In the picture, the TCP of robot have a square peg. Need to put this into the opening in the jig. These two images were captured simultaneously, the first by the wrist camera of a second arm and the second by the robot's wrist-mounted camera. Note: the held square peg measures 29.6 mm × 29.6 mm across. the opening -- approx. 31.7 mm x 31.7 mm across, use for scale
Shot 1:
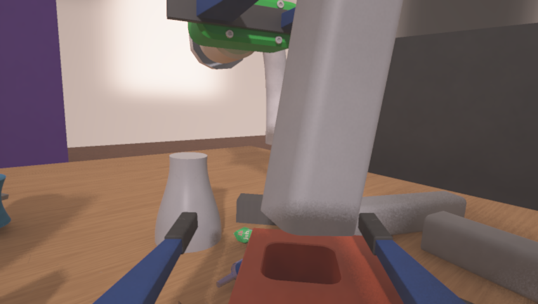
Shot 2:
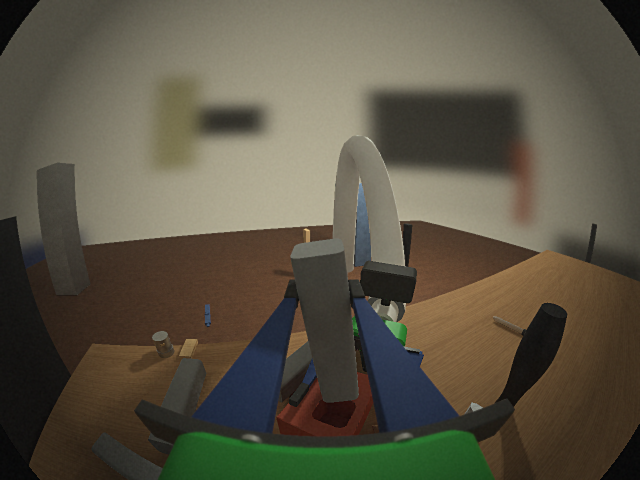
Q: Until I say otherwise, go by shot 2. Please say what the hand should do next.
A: Swing the square peg's tail end 8° right and 2° farther from the camera, pivoting on its bottom. Twist it 26° clockwise, as seen from its tail end. Shift the square peg 3.3 mm left and 9.5 mm closer to the camera. Then slide it straight in.

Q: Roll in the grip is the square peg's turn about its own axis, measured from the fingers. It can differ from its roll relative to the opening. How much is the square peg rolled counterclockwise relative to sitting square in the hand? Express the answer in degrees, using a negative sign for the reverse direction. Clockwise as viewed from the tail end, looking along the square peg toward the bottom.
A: 0
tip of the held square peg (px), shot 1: (305, 220)
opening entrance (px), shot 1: (300, 260)
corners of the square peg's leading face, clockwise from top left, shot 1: (256, 207), (318, 210), (360, 236), (287, 235)
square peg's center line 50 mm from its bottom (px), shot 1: (330, 90)
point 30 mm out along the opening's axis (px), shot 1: (305, 193)
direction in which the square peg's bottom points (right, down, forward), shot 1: [-0.17, 0.98, 0.11]
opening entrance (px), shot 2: (334, 410)
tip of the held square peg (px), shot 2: (340, 388)
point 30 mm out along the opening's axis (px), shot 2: (335, 390)
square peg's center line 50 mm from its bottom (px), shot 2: (333, 346)
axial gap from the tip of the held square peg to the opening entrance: 22.0 mm
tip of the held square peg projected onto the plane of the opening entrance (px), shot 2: (338, 402)
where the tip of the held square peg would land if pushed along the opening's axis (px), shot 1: (301, 273)

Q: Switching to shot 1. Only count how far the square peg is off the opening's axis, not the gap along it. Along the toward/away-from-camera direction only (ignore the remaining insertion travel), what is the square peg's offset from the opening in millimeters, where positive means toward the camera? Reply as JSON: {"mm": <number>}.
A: {"mm": 10.0}

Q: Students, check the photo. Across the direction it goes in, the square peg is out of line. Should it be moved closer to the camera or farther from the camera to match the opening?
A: Farther
